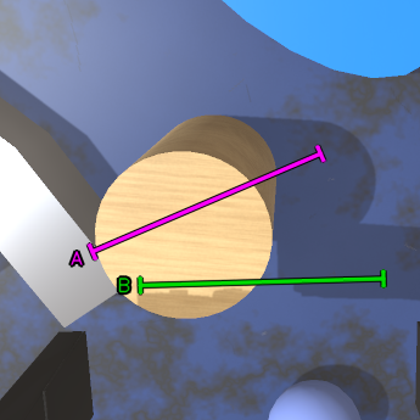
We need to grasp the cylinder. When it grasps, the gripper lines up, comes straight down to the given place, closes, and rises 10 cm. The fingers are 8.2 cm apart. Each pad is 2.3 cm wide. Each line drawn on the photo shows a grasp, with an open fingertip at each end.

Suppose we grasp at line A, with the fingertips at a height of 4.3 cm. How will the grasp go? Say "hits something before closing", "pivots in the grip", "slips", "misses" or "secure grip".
secure grip
